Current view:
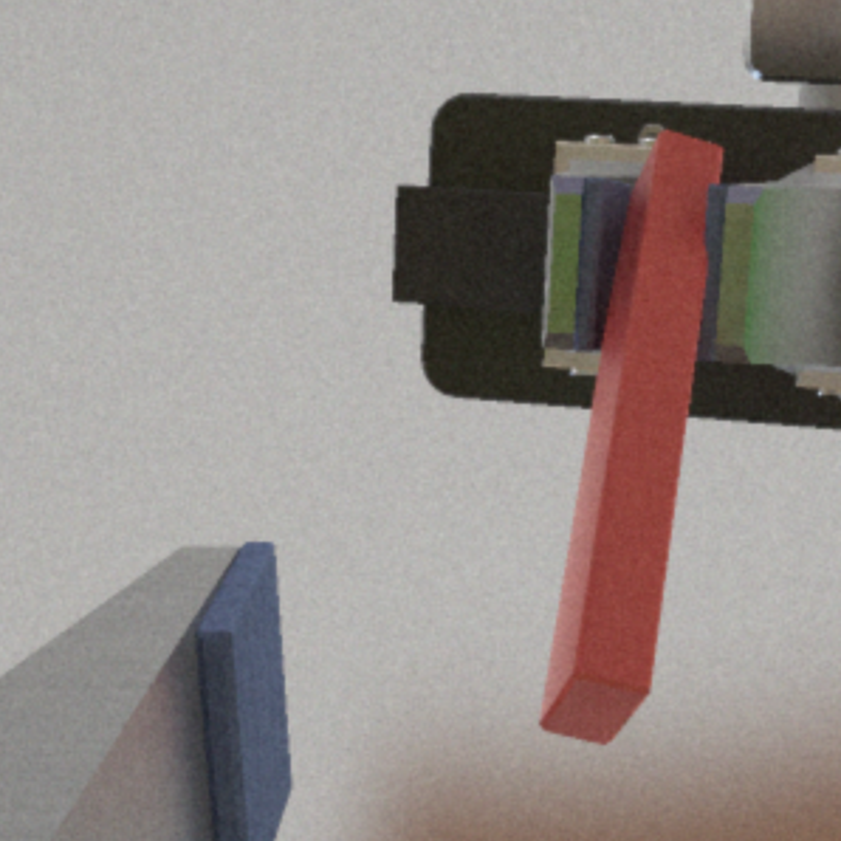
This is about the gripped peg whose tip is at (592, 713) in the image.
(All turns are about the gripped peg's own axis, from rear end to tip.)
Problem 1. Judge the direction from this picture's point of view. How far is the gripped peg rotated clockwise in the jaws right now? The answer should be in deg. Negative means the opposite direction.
23
